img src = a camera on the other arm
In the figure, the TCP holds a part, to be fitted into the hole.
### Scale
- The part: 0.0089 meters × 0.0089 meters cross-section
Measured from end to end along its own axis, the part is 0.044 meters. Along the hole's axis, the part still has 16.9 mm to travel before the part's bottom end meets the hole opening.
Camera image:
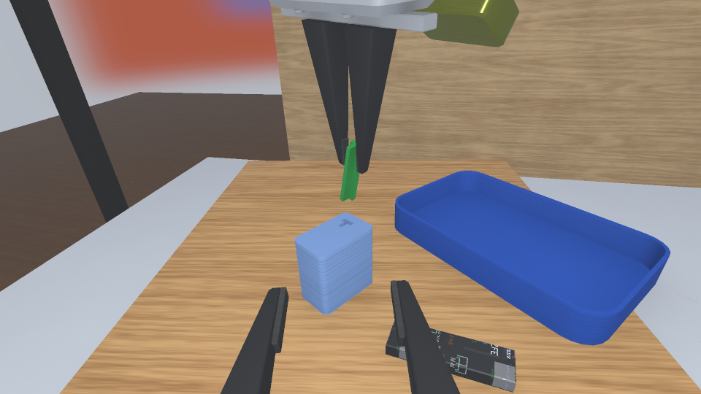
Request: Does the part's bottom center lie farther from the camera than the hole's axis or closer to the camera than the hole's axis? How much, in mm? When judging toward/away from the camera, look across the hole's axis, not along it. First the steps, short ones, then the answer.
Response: Bottom at [346, 198], hole at [344, 223]
Gap along the axis ≈ 16.9 mm
Pushed straight in, it lands at [347, 219]
Its miss has a component of 4.0 px farther from the camera
Scale that way ≈ 0.77 px/mm
Offset = 4.0 / 0.77 = 5.2 mm
Answer: farther, 5.2 mm
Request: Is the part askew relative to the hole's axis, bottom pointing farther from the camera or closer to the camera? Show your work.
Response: If it were straight, the part would be seen about 61° from end-on
It's seen about 47° from end-on
Its back end leans 61 - 47 = 14° closer to the camera, so its bottom points farther from the camera
Answer: farther
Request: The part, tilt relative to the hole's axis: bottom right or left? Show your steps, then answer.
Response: Bottom at [346, 198]
30 mm back along its center line: [351, 163]
If it were straight, that would be at [344, 157]
The difference has a component of 6.6 px right
At about 1.59 px/mm, that's 6.6 / 1.59 = 4.2 mm
Its back end leans asin(4.2 / 30) = 8° that way, so its bottom points left
Answer: left
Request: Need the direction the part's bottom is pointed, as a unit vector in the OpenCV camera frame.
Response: [-0.12, 0.73, 0.67]
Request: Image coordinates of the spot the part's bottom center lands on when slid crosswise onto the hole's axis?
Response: [343, 202]
